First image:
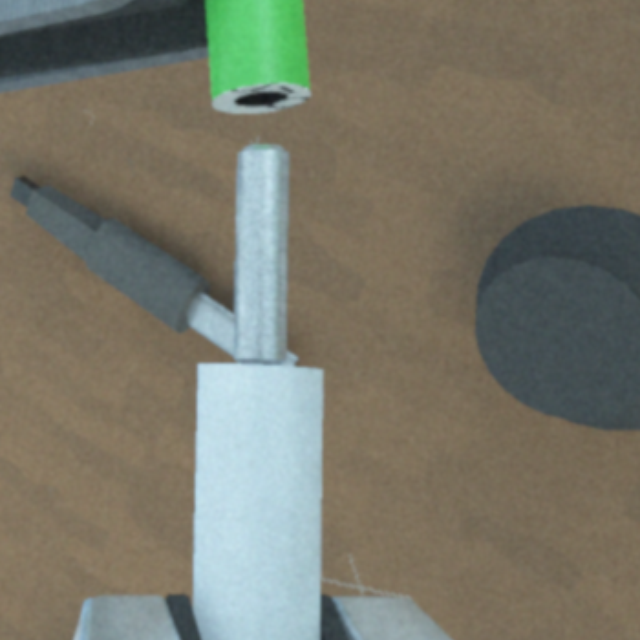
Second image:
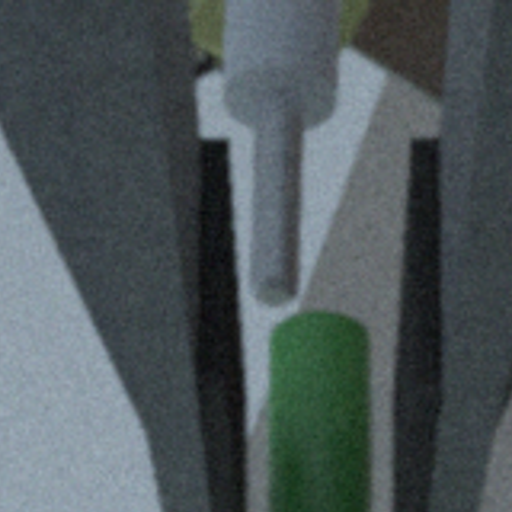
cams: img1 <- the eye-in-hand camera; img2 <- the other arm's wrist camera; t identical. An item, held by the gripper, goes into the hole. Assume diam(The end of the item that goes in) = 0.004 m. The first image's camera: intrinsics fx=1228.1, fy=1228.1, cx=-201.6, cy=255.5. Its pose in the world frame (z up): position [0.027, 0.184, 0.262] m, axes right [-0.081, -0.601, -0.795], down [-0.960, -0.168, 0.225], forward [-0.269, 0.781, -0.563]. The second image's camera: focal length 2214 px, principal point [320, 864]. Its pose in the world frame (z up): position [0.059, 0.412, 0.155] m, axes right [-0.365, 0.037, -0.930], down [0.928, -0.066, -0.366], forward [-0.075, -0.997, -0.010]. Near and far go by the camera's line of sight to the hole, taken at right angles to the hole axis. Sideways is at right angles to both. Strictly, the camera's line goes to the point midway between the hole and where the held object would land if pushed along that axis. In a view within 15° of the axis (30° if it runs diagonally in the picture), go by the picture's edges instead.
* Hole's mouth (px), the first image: [260, 98]
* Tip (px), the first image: [263, 147]
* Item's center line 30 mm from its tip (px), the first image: [257, 518]
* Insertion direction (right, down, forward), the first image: [0.00, -0.98, 0.20]
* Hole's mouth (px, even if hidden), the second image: [320, 342]
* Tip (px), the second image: [274, 297]
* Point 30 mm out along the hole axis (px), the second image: [320, 36]
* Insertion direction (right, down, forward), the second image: [0.00, 0.93, -0.38]
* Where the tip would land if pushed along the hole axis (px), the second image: [273, 355]
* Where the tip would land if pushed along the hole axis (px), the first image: [258, 84]

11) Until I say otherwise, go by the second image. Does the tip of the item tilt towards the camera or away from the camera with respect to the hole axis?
Away

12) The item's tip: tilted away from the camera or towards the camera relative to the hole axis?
Away

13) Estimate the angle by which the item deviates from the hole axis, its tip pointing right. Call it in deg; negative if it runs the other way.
-1

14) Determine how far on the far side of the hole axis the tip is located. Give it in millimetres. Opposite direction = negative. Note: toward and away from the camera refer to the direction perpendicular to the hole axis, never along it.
+1.8
